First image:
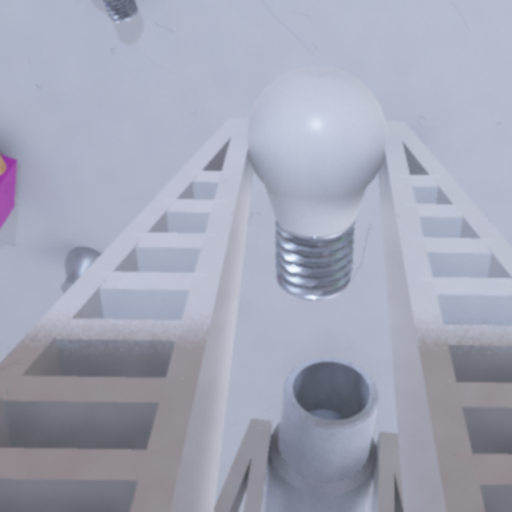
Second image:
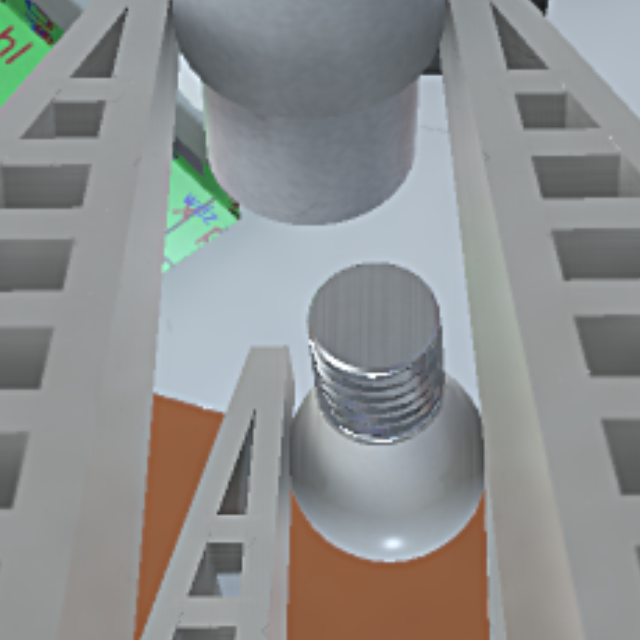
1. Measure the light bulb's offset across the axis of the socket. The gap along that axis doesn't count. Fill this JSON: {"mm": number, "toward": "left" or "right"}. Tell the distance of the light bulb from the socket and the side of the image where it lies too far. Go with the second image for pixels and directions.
{"mm": 5.1, "toward": "right"}

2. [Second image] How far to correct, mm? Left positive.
5.1 mm

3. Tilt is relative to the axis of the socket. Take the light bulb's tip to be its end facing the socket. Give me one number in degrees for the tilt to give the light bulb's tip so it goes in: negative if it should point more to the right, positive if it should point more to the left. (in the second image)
-4°
